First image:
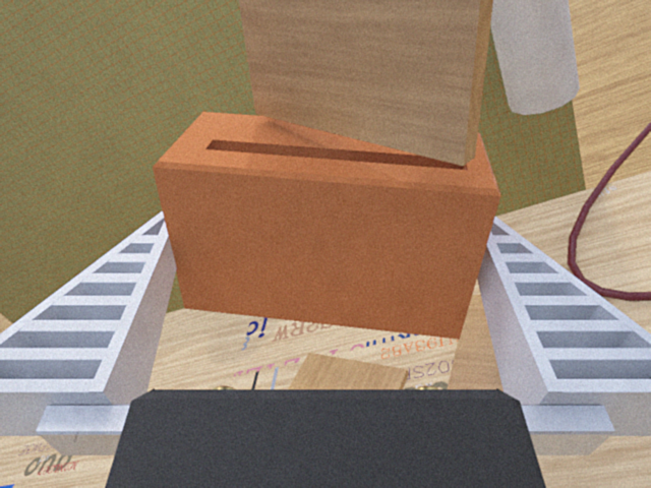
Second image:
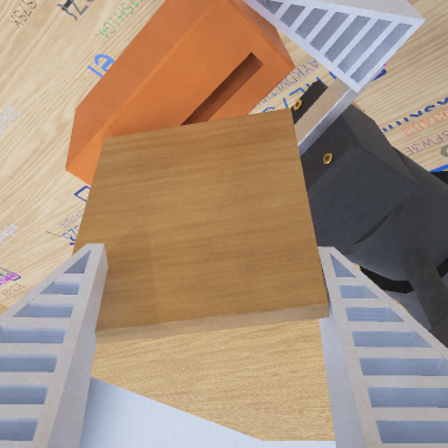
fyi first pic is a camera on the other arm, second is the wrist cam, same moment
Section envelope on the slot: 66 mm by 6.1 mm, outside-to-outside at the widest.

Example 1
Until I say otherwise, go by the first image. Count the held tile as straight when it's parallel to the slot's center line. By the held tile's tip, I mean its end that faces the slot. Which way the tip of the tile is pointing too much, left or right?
It points too much to the right.
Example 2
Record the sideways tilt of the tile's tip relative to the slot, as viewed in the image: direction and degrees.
Right, 5°
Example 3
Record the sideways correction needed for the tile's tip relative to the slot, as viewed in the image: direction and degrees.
Left, 5°
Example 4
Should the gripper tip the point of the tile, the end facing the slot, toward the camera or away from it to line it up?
Away from it
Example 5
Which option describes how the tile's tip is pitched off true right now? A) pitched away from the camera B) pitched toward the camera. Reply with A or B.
B
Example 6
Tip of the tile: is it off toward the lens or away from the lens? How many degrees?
Toward the lens, 4°
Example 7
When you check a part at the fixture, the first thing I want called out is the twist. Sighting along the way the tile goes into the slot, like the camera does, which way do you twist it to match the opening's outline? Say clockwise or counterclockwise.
counterclockwise
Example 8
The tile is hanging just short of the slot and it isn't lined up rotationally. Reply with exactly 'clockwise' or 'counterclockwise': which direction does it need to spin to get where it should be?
counterclockwise
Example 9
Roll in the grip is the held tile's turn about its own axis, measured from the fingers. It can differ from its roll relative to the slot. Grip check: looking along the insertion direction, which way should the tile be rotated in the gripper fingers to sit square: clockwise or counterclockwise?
Clockwise
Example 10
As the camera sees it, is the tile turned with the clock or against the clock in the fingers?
against
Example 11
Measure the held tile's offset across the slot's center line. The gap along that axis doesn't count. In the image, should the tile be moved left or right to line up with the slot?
Left
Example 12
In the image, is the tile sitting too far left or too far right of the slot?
Right
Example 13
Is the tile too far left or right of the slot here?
right
